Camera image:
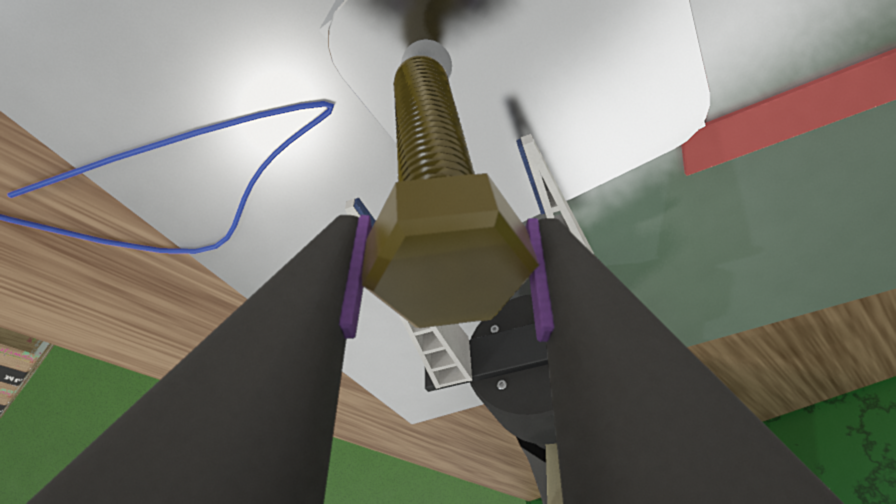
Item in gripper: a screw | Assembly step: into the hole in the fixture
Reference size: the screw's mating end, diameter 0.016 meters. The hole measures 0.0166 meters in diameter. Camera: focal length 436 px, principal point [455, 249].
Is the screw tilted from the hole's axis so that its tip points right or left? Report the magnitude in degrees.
Left, 4°
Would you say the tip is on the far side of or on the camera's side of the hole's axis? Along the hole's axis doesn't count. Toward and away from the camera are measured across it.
Camera's side
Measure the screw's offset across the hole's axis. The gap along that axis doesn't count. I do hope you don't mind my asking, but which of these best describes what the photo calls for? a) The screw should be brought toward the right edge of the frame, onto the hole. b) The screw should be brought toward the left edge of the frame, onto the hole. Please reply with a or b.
a
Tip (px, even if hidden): [420, 82]
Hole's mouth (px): [426, 66]
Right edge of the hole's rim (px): [452, 67]
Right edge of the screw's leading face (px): [446, 82]
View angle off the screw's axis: 23°
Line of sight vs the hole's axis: 20°
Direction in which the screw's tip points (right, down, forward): [-0.12, -0.69, 0.72]
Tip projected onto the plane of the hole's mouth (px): [421, 56]
